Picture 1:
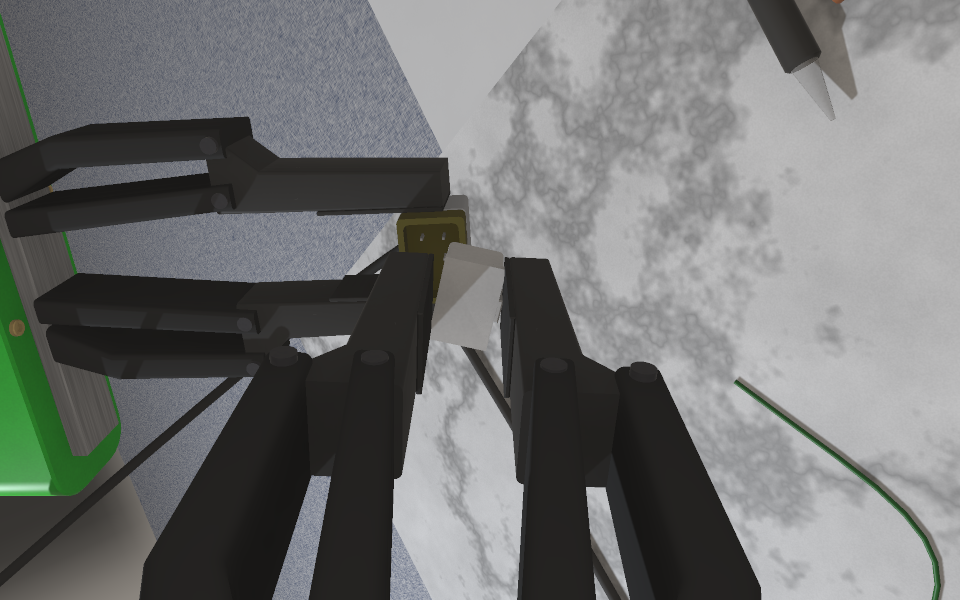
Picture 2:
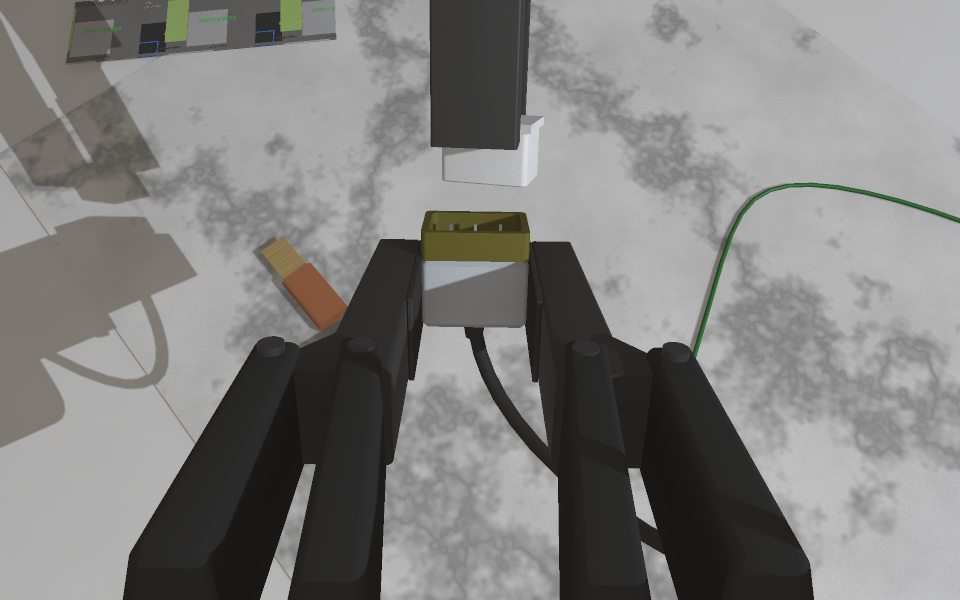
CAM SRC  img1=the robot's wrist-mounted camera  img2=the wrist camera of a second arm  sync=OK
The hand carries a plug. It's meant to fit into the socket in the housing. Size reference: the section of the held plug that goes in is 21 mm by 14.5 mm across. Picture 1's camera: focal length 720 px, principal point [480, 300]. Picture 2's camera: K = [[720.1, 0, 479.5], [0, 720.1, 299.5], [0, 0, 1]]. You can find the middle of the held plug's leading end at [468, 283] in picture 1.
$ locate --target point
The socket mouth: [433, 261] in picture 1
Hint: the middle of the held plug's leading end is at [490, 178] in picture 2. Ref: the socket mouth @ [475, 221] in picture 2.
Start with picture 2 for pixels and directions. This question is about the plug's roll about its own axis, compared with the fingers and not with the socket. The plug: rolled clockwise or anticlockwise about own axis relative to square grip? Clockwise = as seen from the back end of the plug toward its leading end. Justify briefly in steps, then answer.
Across its leading end, its midline runs from [449, 174] to [532, 181]
Square in the fingers, that would run from [448, 176] to [533, 179]
So it's rolled about 10° clockwise
Final answer: Clockwise
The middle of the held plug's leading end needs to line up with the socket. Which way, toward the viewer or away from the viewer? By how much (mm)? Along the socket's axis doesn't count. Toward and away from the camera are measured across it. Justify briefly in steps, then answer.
Picture 2: leading end at [490, 178], socket at [475, 221]
Picture 1: leading end at [468, 283], socket at [433, 261]
Let g be the gap along the axis, d the offset away from picture 2's camera, and s the offset to the right in picture 2
s ≈ 3.3 mm
In picture 2 it looks 10.7 mm out along the axis: 0.96 g + 0.28 d = 10.7
In picture 1 it looks 10.4 mm across the axis (right is positive): 0.95 d + 0.31 s = 10.4
Solving: g = 8.3 mm, d = 9.9 mm
Final answer: 9.9 mm toward
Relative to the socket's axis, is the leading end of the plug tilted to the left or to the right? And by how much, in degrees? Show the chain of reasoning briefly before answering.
Leading end at [490, 178]
10 mm back along its center line: [491, 137]
If it were straight, that would be at [491, 137]
The difference has a component of 0.0 px to the left
At about 4.15 px/mm, that's 0.0 / 4.15 = 0.0 mm
Its back end leans asin(0.0 / 10) = 0° that way
Final answer: 0°
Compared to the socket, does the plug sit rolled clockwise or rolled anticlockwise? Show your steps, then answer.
Across its leading end, its midline runs from [449, 174] to [532, 181]
Matched to the socket, that would run from [447, 177] to [532, 178]
So it's rolled about 16° clockwise
Final answer: Clockwise
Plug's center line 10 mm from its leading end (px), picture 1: [467, 298]
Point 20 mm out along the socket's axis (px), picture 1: [426, 289]
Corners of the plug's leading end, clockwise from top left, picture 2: [440, 181], [458, 169], [538, 175], [525, 188]
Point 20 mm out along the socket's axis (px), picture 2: [476, 136]
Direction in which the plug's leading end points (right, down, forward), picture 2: [-0.02, 0.92, 0.38]
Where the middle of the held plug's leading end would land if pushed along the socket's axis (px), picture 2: [489, 210]
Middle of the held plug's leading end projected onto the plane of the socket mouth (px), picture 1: [470, 272]
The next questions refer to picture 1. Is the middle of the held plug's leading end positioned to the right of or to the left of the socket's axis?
Right
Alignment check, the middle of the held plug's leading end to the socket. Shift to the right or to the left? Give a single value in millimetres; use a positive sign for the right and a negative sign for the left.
-10.4
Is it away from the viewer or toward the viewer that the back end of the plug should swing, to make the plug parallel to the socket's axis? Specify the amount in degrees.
0°
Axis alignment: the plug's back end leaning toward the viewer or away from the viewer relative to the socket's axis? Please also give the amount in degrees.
0°
